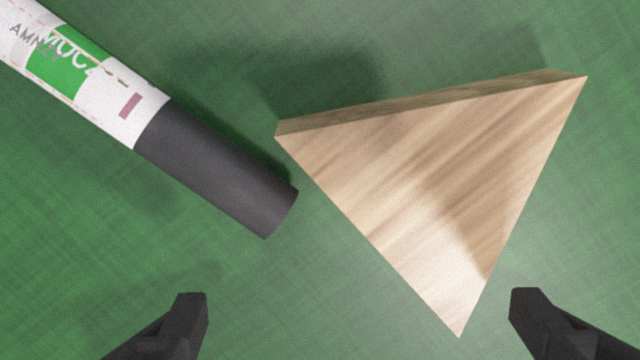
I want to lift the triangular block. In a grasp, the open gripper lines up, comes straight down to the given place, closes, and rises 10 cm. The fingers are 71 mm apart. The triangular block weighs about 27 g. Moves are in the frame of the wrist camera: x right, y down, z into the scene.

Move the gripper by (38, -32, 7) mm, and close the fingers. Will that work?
No

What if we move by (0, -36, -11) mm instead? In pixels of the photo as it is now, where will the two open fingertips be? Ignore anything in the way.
(196, 153) and (526, 149)

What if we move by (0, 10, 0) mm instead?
(208, 352) and (508, 347)
